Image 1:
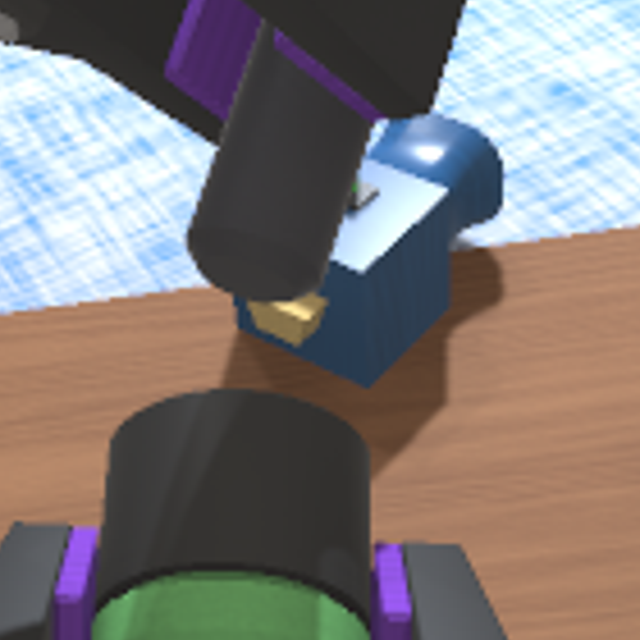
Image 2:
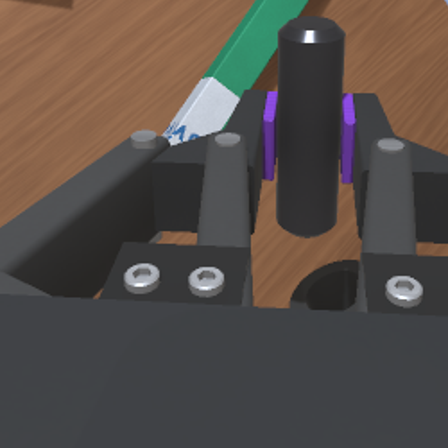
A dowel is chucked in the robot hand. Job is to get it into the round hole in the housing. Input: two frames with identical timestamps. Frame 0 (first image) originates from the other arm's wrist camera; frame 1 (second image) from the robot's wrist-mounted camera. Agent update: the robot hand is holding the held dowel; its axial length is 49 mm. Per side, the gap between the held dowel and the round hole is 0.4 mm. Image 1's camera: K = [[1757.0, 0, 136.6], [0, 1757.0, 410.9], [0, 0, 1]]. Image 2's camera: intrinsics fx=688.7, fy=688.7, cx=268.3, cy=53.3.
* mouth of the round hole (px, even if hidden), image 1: (239, 458)
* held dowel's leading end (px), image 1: (246, 281)
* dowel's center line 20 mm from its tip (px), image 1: (308, 101)
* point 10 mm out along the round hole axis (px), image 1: (243, 365)
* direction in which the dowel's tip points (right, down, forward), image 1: [-0.32, 0.91, -0.27]
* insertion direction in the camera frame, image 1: [-0.07, 0.84, -0.53]
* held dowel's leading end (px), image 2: (306, 225)
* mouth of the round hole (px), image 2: (334, 291)
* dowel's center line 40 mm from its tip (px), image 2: (310, 62)
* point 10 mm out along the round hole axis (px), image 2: (320, 258)
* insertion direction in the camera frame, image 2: [0.36, 0.88, 0.30]
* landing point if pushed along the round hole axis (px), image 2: (334, 292)
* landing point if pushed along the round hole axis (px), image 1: (238, 458)
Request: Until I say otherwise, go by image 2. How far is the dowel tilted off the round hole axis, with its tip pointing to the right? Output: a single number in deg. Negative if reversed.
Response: -21
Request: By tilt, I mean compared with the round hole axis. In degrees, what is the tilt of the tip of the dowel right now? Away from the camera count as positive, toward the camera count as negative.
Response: +5°
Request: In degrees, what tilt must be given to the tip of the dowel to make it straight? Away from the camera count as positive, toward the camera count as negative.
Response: -5°
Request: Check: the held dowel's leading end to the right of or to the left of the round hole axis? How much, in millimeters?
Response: 0 mm
